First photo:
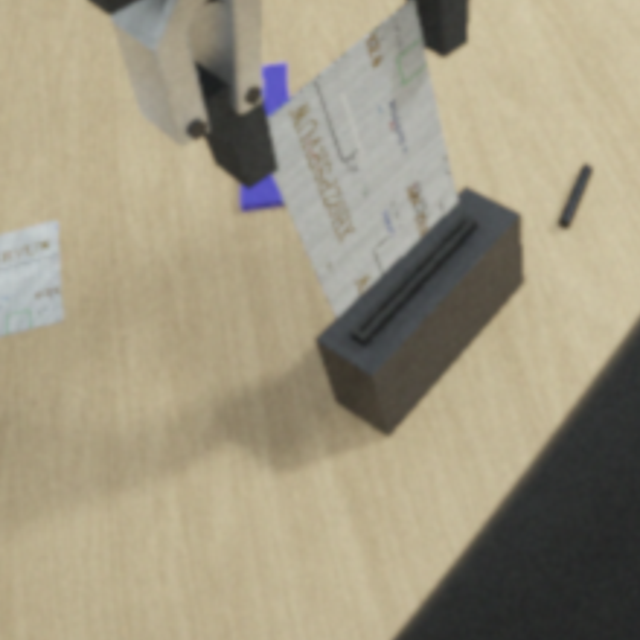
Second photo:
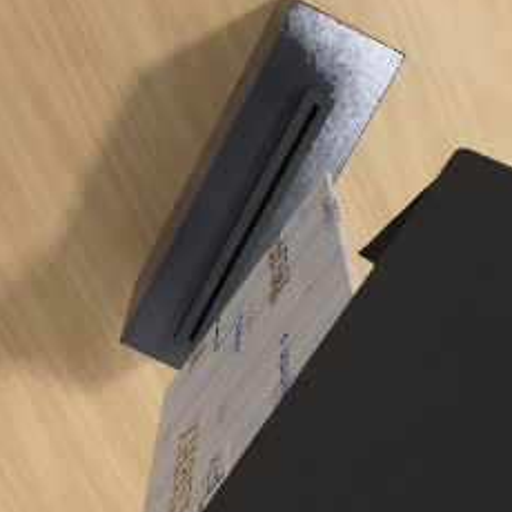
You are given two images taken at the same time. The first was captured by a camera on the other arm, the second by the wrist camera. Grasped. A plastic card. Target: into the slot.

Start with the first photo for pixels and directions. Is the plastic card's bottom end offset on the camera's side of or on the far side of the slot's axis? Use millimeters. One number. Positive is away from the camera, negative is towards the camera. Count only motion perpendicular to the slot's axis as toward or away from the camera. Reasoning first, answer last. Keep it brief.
The first photo: tip at (398, 257), slot at (415, 273)
The second photo: tip at (242, 288), slot at (250, 227)
Let g be the gap along the axis, d the offset away from the first photo's camera, and s the offset to the right in the first photo
s ≈ -4.4 mm
In the first photo it looks 5.6 mm out along the axis: 0.62 g + 0.78 d + 0.01 s = 5.6
In the second photo it looks 10.8 mm out along the axis: 0.27 g - 0.94 d - 0.21 s = 10.8
Solving: g = 16.4 mm, d = -5.8 mm
Answer: -5.8
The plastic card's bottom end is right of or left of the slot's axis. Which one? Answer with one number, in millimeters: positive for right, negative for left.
-4.4
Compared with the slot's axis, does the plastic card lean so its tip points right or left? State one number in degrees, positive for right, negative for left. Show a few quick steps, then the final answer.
Tip at (398, 257)
50 mm back along its center line: (365, 154)
If it were straight, that would be at (376, 141)
The difference has a component of 13.7 px left
At about 3.71 px/mm, that's 13.7 / 3.71 = 3.7 mm
Its tail end leans asin(3.7 / 50) = 4° that way, so its tip points right
Answer: 4
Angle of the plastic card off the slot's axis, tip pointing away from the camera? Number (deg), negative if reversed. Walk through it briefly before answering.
If it were straight, the plastic card would be seen about 40° from end-on
It's seen about 35° from end-on
Its tail end leans 40 - 35 = 5° towards the camera, so its tip points away from the camera
Answer: 5
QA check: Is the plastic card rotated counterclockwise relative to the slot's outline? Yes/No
No
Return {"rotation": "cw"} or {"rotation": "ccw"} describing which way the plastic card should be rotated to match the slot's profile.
{"rotation": "ccw"}
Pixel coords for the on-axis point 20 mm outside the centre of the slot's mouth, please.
(408, 233)
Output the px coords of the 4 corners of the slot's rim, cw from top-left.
(463, 221), (466, 222), (364, 329), (361, 327)
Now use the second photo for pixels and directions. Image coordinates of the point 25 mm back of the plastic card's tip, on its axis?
(239, 354)
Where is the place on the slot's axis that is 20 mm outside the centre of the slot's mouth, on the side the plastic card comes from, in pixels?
(254, 257)
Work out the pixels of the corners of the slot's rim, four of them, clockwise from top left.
(311, 107), (318, 110), (194, 338), (188, 335)
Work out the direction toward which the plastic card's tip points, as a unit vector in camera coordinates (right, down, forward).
[0.10, -0.38, 0.92]
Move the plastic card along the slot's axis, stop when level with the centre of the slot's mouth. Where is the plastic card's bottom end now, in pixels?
(239, 261)
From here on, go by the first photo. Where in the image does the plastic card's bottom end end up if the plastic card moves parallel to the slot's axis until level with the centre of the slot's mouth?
(404, 290)
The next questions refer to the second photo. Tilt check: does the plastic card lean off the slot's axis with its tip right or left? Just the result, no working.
Right
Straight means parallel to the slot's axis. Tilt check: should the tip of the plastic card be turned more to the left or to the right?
left
